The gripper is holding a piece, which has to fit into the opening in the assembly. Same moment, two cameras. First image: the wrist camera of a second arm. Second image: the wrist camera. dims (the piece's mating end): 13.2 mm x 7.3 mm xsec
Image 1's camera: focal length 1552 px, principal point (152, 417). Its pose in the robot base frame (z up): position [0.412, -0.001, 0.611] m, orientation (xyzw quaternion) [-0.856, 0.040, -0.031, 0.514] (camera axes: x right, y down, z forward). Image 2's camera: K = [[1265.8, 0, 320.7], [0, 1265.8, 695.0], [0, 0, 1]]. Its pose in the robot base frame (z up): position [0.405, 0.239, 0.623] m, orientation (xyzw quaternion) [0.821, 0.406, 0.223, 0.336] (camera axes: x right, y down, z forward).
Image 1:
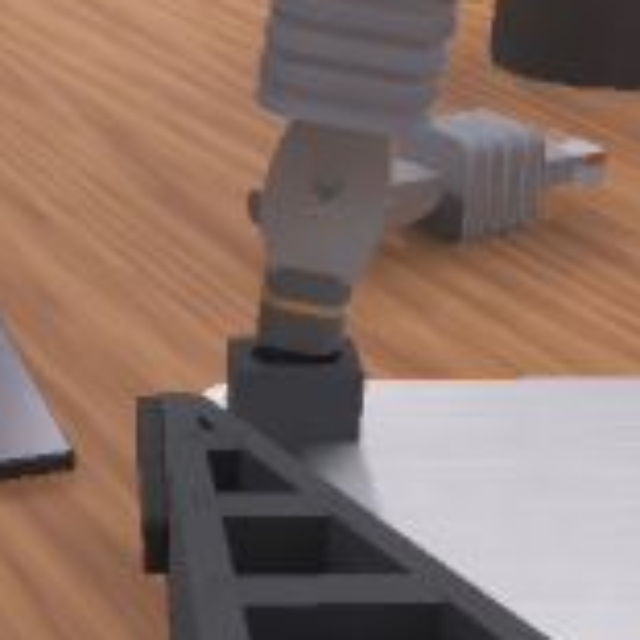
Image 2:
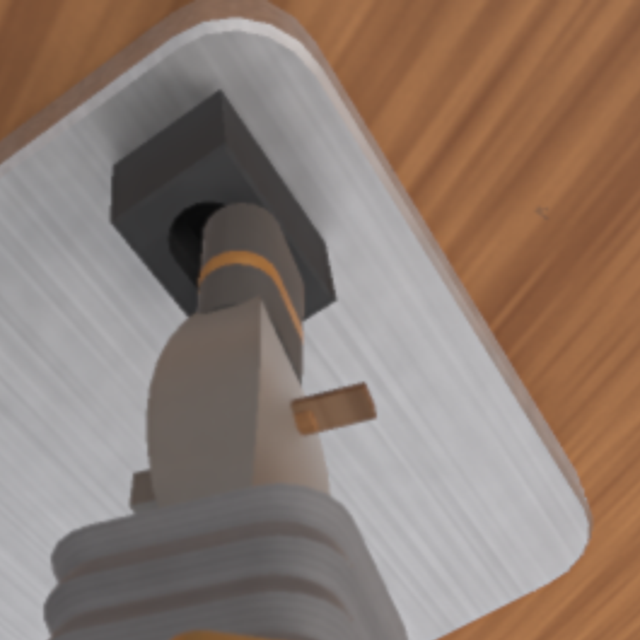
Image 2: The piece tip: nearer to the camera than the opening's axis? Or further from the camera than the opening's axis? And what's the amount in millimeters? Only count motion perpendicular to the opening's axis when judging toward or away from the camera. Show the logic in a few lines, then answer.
Image 2: tip at (255, 259), opening at (227, 264)
Image 1: tip at (297, 338), opening at (295, 353)
Let g be the gap along the axis, d the offset away from image 2's camera, and s the offset to the right in image 2
s ≈ 2.7 mm
In image 2 it looks -0.3 mm out along the axis: 0.48 g + 0.88 d - 0.02 s = -0.3
In image 1 it looks 2.2 mm out along the axis: 0.9 g - 0.15 d + 0.4 s = 2.2
Solving: g = 1.1 mm, d = -0.9 mm
Answer: nearer, 0.9 mm
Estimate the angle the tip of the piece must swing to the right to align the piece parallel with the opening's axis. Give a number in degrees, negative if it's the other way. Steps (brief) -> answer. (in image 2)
Tip at (255, 259)
30 mm back along its center line: (242, 498)
If it were straight, that would be at (277, 451)
The difference has a component of 39.6 px to the left
At about 12.55 px/mm, that's 39.6 / 12.55 = 3.2 mm
Its tail end leans asin(3.2 / 30) = 6° that way, so its tip points to the right
Answer: -6
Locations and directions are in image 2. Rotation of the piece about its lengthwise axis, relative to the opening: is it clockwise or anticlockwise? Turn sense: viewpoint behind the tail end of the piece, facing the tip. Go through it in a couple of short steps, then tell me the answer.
Across its tip, its midline runs from (221, 269) to (289, 250)
Matched to the opening, that would run from (225, 275) to (285, 243)
So it's rolled about 13° clockwise
Answer: clockwise
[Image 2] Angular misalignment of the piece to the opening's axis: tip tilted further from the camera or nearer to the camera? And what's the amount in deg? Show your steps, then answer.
Tip at (255, 259)
30 mm back along its center line: (242, 498)
If it were straight, that would be at (277, 451)
The difference has a component of 48.2 px further from the camera
At about 10.12 px/mm, that's 48.2 / 10.12 = 4.8 mm
Its tail end leans asin(4.8 / 30) = 9° that way, so its tip points nearer to the camera
Answer: nearer, 9°
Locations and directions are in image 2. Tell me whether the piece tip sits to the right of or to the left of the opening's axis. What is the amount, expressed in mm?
right, 2.7 mm
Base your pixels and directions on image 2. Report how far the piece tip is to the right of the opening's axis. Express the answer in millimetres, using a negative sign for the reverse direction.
2.7
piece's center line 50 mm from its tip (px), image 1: (359, 27)
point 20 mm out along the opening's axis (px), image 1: (303, 228)
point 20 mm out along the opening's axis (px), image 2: (237, 383)
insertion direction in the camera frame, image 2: [-0.09, -0.73, 0.68]
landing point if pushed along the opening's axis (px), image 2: (254, 253)
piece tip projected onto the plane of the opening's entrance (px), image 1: (296, 345)
